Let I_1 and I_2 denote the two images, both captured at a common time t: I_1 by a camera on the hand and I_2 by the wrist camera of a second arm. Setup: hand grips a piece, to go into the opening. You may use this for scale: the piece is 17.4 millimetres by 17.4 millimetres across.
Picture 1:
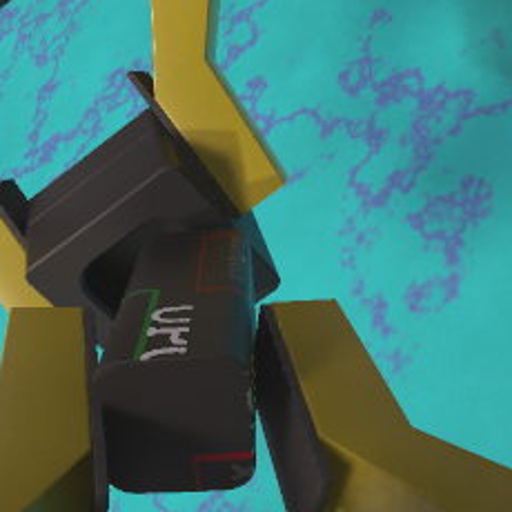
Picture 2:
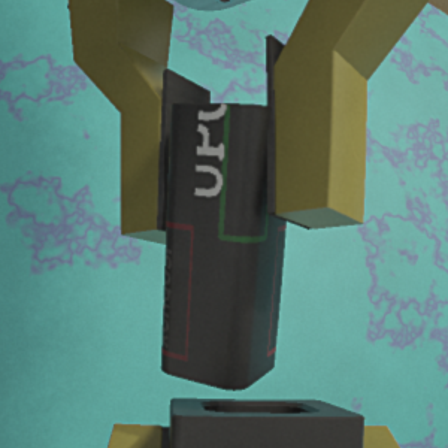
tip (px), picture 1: (198, 282)
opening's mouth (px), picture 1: (155, 281)
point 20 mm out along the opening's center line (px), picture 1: (170, 357)
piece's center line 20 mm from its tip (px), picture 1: (190, 332)
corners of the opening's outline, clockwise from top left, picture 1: (73, 278), (166, 211), (235, 283), (145, 345)
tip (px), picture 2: (218, 368)
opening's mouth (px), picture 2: (257, 406)
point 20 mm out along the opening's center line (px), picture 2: (260, 299)
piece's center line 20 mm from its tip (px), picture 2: (225, 261)
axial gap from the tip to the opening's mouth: 7.1 mm
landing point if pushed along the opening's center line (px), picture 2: (217, 406)
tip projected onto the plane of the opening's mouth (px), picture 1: (191, 257)
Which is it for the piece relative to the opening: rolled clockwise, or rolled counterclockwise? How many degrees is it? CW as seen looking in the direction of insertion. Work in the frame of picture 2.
32° clockwise
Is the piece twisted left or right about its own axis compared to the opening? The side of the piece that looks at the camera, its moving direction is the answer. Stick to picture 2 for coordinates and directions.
left
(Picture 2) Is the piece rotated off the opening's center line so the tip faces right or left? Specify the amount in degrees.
3° left
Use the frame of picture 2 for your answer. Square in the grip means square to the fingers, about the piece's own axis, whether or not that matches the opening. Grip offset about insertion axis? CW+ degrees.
-8°
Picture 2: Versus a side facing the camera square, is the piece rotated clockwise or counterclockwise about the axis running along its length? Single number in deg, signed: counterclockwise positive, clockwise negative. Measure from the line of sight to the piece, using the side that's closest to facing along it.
-27
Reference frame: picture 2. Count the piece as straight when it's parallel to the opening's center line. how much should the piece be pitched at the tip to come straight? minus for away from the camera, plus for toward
+19°
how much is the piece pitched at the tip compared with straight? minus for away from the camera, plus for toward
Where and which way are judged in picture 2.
-19°
